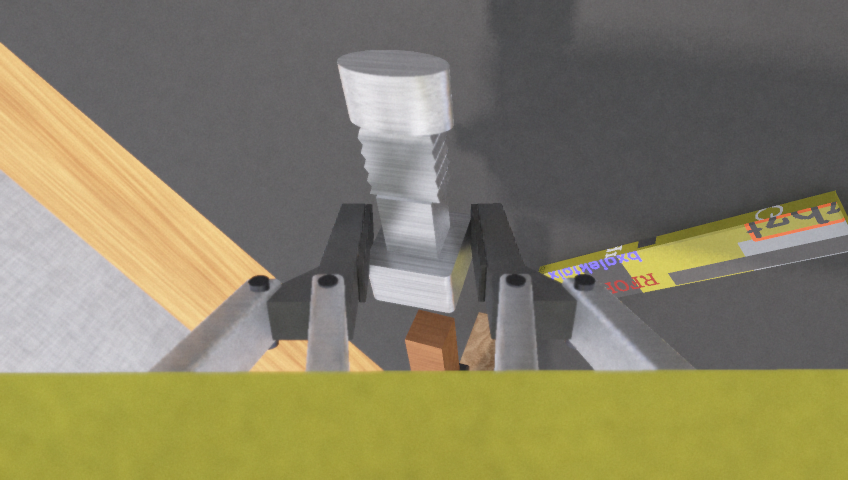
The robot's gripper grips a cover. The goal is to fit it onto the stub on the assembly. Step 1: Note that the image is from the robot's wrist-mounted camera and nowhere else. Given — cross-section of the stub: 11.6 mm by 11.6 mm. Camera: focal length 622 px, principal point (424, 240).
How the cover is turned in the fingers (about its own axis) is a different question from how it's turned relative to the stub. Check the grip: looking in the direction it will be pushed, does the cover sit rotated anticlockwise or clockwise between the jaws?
It sits rotated clockwise between the jaws.
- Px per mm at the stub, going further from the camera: 2.7
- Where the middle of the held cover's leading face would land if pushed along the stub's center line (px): (430, 313)
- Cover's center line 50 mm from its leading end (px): (402, 131)
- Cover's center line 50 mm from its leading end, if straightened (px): (403, 130)
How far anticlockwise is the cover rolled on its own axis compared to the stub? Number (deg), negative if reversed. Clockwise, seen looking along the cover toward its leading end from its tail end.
4
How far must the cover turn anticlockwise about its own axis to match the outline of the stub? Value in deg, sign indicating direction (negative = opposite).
-4
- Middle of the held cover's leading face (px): (424, 274)
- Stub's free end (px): (429, 328)
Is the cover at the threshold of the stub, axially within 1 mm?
No
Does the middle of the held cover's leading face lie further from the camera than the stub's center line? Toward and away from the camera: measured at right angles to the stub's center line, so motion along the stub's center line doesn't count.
Yes
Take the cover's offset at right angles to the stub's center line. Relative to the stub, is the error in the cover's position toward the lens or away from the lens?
Away from the lens
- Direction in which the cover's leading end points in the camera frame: [0.10, 0.69, 0.72]
